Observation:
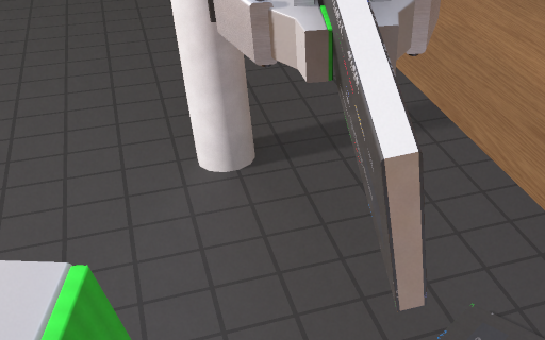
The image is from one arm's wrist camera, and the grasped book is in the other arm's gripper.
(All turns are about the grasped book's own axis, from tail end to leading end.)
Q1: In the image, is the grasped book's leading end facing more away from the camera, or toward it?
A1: toward
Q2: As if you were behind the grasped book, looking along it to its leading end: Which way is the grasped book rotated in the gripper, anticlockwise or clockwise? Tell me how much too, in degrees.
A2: clockwise, 9 degrees
